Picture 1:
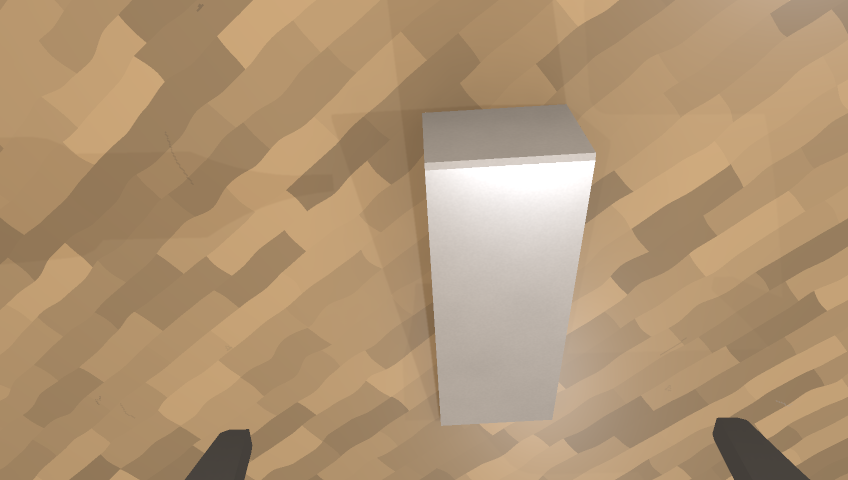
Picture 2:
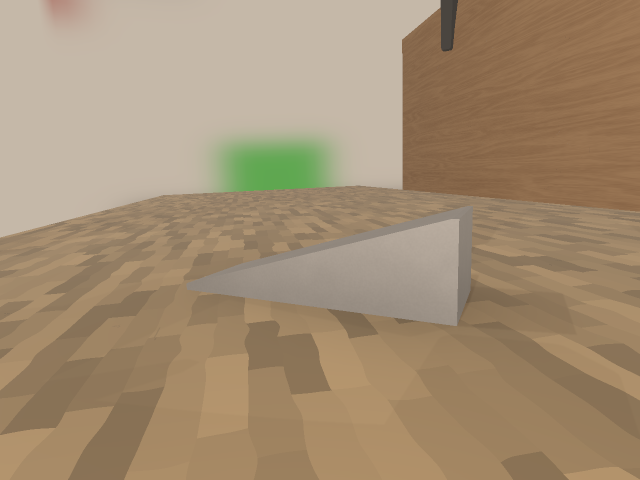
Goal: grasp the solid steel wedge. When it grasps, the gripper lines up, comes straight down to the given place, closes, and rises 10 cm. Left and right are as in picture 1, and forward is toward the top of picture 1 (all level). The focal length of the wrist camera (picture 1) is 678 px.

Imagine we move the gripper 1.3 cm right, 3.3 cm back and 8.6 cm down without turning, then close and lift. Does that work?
Yes

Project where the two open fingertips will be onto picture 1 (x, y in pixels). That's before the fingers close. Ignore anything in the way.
[368, 300] and [623, 294]

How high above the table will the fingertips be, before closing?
1.9 cm

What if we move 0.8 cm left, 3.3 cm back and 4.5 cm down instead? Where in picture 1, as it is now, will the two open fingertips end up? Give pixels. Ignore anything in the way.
[271, 395] and [580, 387]

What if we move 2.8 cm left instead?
[79, 441] and [545, 430]

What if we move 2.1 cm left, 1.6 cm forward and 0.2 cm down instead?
[102, 353] and [595, 342]

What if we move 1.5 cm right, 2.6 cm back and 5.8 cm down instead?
[368, 338] and [663, 331]
